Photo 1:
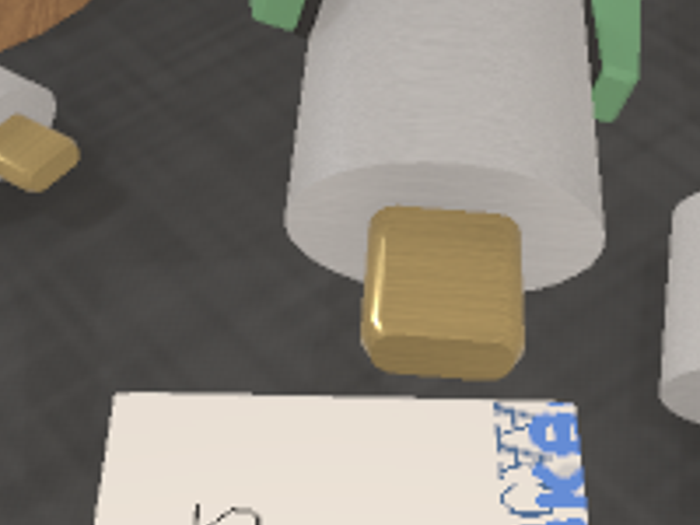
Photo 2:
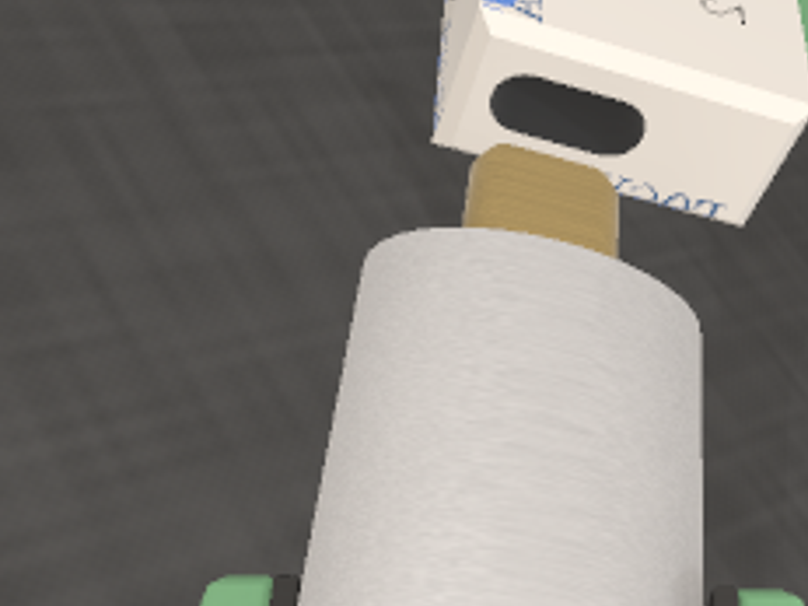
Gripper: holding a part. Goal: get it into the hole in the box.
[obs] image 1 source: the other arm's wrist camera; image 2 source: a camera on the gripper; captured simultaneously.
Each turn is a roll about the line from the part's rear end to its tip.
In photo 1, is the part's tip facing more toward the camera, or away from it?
Toward
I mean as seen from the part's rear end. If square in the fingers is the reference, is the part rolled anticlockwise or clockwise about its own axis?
Clockwise
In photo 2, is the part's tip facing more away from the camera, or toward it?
Away
